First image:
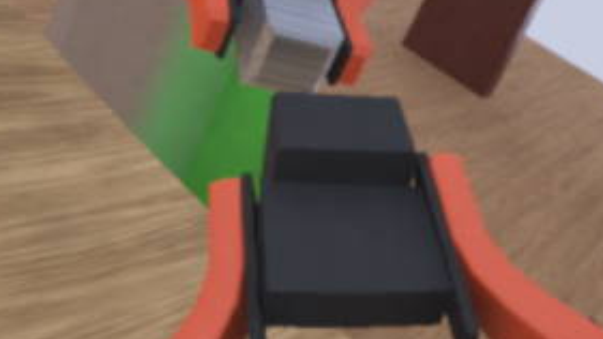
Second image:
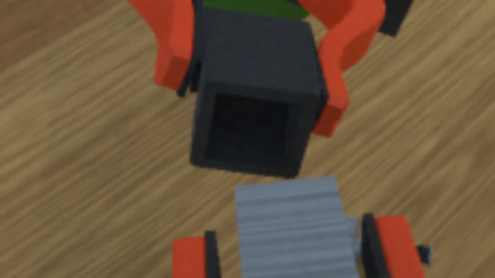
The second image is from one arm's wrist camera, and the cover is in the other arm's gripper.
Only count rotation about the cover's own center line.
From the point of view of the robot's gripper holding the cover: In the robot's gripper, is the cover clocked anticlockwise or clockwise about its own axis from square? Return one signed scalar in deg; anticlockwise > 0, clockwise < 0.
-11.6
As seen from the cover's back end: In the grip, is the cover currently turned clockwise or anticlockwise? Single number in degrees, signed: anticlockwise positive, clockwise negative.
-11.6
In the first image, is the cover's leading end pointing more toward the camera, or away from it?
Away
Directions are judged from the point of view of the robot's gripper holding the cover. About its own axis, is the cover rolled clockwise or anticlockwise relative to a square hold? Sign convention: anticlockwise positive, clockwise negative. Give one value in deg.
-11.6
